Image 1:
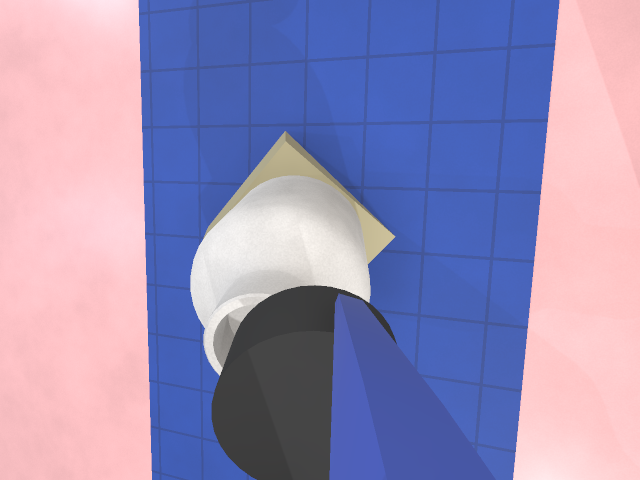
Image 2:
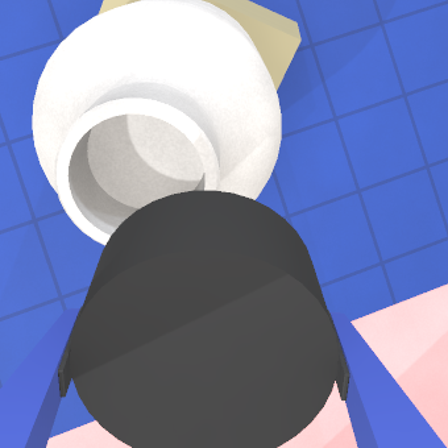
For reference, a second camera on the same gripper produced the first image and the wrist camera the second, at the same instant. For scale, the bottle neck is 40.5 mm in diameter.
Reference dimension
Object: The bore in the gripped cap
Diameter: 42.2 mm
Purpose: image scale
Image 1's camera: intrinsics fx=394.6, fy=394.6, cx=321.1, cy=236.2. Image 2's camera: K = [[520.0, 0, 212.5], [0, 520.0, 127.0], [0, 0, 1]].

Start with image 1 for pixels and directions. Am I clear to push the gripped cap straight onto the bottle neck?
Not yet. Tilt the gripped cap's back end 2.9° left, pivoting on its leading end. Shift the gripped cap 17 mm left and 16 mm away from the camera. Then slide it straight on.
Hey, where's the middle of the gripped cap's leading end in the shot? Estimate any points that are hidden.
(314, 359)
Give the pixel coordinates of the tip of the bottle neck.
(261, 347)
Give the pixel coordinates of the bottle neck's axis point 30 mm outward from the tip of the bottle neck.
(239, 413)
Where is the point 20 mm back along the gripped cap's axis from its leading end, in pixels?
(313, 413)
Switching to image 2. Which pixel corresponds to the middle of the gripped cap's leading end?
(205, 288)
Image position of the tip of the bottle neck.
(136, 180)
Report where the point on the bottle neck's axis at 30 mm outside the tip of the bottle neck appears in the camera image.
(111, 240)
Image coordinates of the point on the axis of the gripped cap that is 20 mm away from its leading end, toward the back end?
(204, 359)
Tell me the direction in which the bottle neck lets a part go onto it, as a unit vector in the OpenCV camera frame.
[0.01, -0.28, 0.96]
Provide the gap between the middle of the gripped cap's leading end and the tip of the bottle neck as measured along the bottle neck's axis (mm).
22 mm
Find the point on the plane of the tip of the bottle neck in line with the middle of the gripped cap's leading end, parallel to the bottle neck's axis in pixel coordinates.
(208, 237)
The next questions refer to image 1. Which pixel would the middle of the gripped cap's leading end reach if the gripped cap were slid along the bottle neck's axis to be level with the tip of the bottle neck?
(319, 318)
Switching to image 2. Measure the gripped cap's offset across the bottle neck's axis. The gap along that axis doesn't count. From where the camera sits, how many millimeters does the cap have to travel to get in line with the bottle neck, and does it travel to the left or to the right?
20 mm, to the left
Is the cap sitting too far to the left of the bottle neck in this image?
No
